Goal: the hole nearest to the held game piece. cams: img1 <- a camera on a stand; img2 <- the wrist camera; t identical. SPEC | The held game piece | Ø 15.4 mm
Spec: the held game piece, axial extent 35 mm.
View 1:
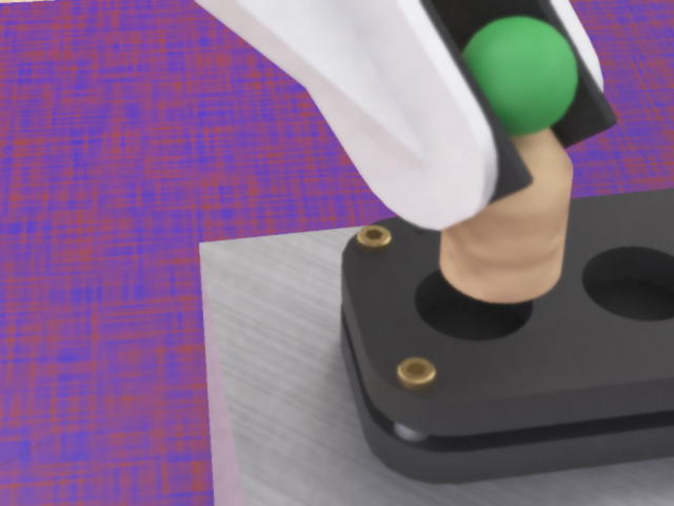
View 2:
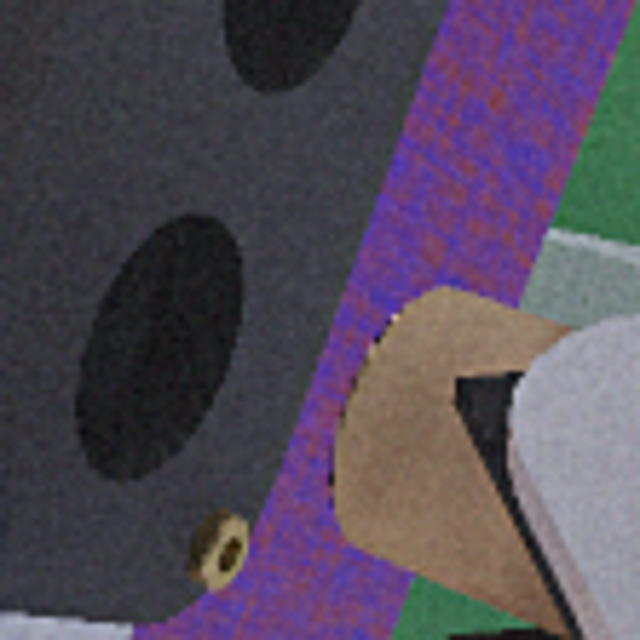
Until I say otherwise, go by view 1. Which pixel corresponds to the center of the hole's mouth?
(473, 301)
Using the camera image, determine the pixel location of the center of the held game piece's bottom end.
(500, 266)
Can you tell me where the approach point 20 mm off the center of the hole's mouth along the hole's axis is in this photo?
(483, 181)
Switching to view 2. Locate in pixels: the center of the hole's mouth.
(163, 348)
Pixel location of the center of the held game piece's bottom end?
(400, 415)
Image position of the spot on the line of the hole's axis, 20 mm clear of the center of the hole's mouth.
(491, 477)
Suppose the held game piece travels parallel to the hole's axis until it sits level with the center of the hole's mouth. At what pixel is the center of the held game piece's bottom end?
(225, 348)
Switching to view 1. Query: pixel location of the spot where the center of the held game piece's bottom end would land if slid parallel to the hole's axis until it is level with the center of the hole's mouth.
(493, 333)
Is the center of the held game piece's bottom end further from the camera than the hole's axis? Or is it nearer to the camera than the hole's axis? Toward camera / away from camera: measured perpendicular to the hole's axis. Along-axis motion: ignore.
nearer
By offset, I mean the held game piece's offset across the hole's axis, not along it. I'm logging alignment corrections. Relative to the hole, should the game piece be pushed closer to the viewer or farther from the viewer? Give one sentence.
It should be pushed farther from the viewer.
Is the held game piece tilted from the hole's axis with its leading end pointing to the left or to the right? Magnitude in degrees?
right, 0.1°
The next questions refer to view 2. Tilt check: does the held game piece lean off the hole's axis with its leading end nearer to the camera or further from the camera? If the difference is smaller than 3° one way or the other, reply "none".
none
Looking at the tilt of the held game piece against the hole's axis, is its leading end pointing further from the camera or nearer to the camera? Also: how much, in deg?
further, 0.1°
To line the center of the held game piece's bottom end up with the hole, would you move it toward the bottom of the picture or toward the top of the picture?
down
